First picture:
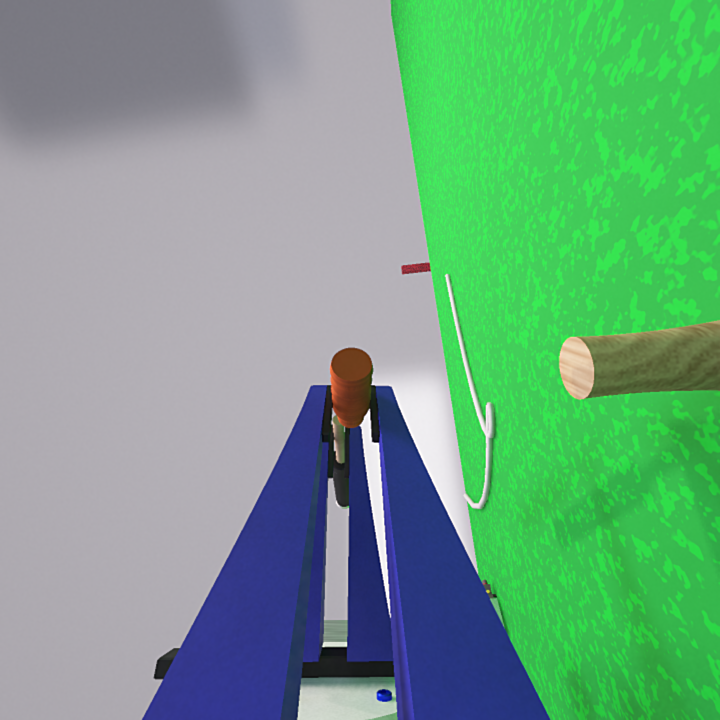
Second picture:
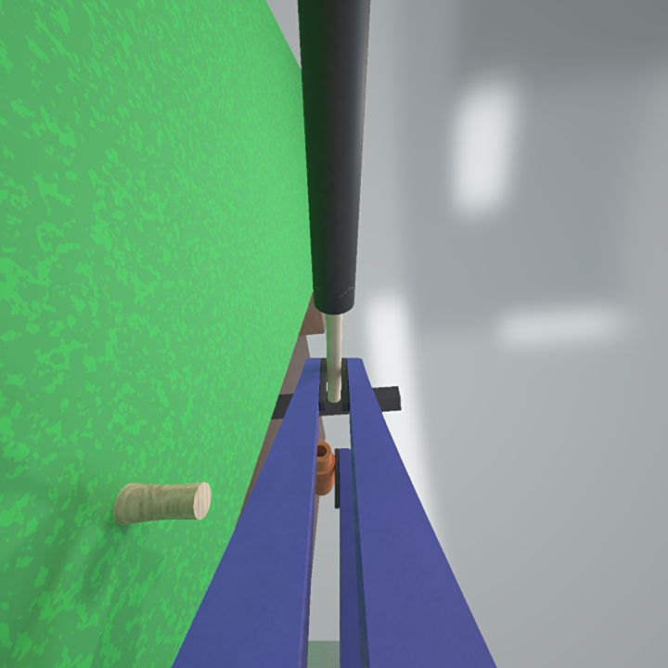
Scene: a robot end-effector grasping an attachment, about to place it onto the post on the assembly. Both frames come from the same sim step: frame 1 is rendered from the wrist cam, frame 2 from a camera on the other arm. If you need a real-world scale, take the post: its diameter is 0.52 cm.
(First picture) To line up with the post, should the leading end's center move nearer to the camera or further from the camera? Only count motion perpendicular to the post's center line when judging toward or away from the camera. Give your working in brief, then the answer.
The first picture: leading end at (351, 416), post at (338, 419)
The second picture: leading end at (320, 450), post at (333, 397)
Let g be the gap along the axis, d the offset away from the first picture's camera, and s the offset to the right in the first picture
s ≈ 5.2 mm
In the first picture it looks 0.9 mm out along the axis: 0.45 g + 0.89 d - 0.03 s = 0.9
In the second picture it looks 22.9 mm out along the axis: 0.59 g - 0.8 d - 0.05 s = 22.9
Solving: g = 24.2 mm, d = -11.1 mm
Answer: Further
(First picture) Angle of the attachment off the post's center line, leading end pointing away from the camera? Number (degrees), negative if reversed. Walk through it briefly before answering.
If it were straight, the attachment would be seen about 27° from end-on
It's seen about 27° from end-on
Its rear end leans 27 - 27 = 0°
Answer: 0
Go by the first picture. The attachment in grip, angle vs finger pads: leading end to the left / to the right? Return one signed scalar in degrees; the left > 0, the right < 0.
0
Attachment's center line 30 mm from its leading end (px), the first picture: (351, 369)
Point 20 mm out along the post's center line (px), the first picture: (336, 396)
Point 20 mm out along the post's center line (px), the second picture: (333, 424)
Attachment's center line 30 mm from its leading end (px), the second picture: (321, 480)
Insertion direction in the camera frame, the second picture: [0.00, -0.74, -0.67]
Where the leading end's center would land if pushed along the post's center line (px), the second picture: (318, 420)
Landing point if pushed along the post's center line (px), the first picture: (351, 442)
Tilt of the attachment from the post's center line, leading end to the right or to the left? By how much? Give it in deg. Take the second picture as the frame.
Right, 1°
